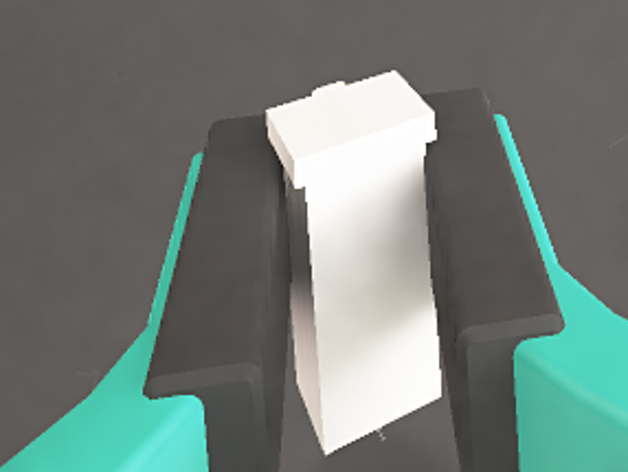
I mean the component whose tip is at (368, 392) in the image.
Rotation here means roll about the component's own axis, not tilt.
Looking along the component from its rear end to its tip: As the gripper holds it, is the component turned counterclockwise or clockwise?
counterclockwise

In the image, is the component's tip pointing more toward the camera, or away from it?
away
